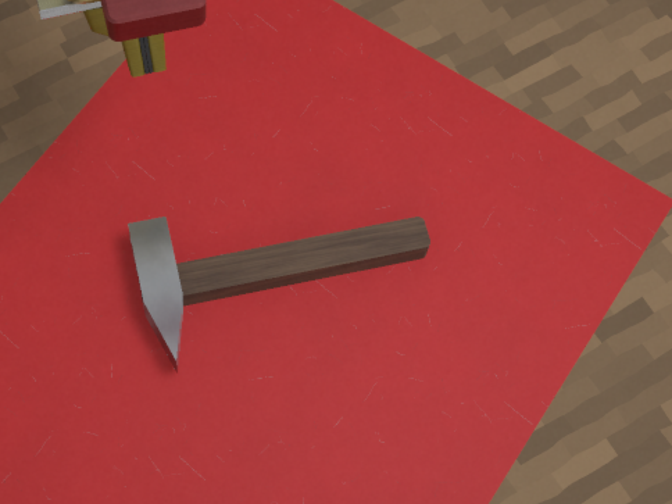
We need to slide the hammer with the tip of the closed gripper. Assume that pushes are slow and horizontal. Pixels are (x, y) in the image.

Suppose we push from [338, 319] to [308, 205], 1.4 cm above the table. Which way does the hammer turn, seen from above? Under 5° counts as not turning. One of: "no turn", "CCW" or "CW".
CCW
